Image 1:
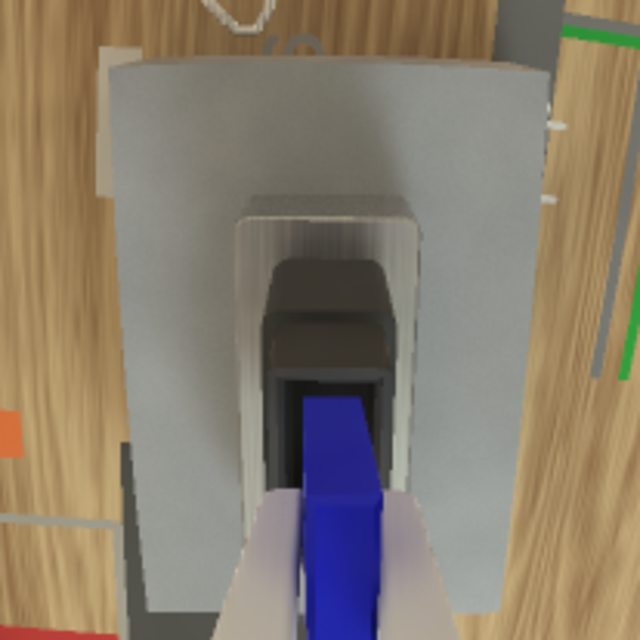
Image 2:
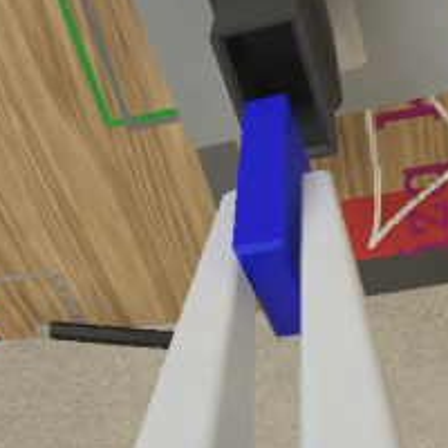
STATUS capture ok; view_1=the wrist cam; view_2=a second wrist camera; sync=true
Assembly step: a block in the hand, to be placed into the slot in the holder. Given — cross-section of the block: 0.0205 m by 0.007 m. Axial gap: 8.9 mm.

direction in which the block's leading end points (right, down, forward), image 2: [0.00, -0.67, 0.74]
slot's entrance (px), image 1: (328, 471)
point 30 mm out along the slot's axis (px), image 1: (330, 596)

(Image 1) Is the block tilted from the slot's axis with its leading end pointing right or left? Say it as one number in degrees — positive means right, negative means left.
-1.9

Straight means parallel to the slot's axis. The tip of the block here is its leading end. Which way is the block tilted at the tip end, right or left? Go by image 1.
Left

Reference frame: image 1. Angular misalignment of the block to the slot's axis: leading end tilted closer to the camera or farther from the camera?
farther

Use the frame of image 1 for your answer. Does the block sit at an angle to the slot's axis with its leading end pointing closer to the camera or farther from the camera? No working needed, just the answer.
farther
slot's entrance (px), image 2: (277, 96)

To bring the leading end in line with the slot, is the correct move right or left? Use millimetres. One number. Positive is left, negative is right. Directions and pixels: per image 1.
0.2
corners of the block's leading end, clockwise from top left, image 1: (309, 401), (352, 401), (350, 542), (309, 542)
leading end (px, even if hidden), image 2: (282, 143)
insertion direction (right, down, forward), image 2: [0.00, -0.59, 0.81]
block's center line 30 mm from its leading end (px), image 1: (342, 585)
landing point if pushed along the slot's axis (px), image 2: (282, 115)
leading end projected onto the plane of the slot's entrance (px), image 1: (330, 443)
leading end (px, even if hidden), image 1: (330, 474)
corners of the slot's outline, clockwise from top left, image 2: (223, 41), (291, 24), (326, 147), (264, 160)
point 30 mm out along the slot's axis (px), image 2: (274, 201)

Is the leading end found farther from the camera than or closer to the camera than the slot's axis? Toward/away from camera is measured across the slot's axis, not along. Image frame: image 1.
closer
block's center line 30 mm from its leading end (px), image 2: (280, 281)
